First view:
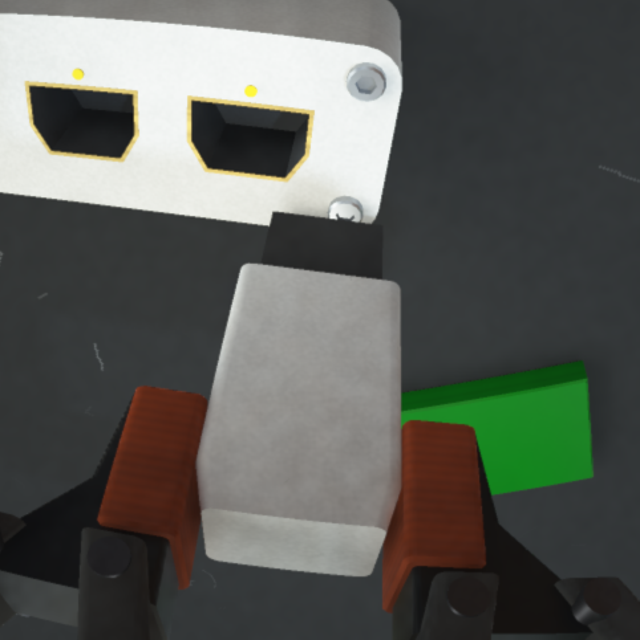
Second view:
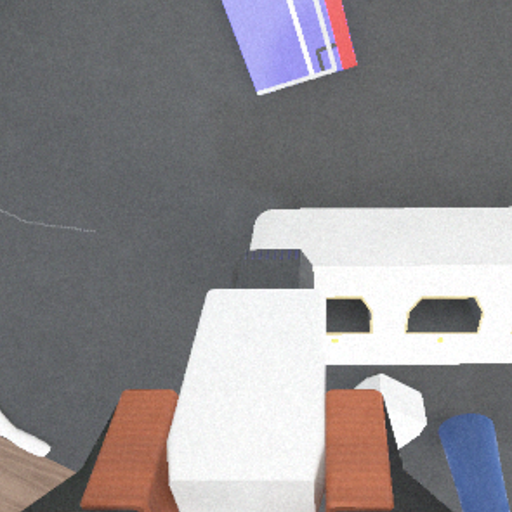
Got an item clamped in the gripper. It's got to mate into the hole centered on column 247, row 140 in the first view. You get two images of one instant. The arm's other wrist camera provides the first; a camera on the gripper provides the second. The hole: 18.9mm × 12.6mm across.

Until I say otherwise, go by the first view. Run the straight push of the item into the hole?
Not yet. Move the item 16.2 mm to the left and 16.2 mm toward the viewer. Then push it straight in.
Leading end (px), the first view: (324, 245)
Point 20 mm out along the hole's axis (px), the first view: (223, 213)
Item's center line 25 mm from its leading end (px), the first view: (311, 352)
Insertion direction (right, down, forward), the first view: [0.01, -0.64, 0.77]
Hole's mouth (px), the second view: (335, 316)
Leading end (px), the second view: (274, 269)
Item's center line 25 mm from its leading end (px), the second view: (264, 348)
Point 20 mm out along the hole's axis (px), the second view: (336, 376)
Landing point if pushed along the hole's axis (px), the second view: (274, 263)
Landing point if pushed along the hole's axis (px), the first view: (325, 237)

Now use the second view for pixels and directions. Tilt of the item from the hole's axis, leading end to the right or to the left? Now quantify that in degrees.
0°
